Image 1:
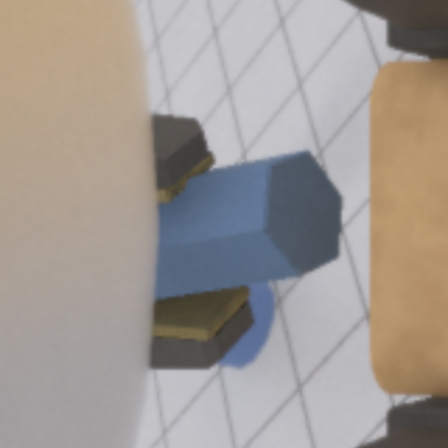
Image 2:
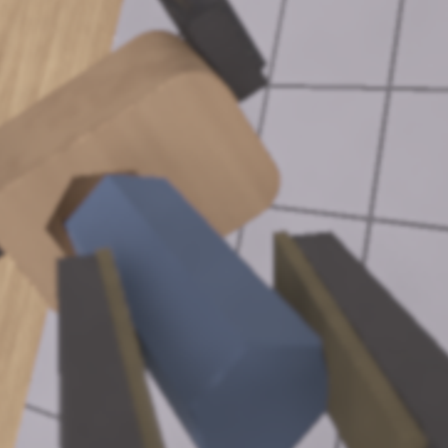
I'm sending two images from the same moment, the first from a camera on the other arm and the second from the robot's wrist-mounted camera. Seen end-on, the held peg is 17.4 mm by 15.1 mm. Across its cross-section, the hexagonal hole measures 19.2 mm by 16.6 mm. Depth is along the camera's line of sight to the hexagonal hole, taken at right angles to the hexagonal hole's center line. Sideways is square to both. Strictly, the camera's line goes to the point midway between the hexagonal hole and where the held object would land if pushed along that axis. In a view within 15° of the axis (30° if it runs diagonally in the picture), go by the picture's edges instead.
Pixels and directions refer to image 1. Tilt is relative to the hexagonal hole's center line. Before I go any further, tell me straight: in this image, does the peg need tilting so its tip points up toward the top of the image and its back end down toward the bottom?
No
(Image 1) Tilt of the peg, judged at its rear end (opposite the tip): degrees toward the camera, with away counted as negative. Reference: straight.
-7°
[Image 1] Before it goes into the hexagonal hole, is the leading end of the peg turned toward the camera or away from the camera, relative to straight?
toward
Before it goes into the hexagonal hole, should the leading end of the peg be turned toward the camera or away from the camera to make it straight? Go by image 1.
away
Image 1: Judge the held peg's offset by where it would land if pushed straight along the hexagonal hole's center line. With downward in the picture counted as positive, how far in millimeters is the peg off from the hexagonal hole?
+3.3 mm
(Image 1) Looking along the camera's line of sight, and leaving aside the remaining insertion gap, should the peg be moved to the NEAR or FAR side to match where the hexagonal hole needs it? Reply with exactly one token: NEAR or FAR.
FAR
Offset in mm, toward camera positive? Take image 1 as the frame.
6.2 mm
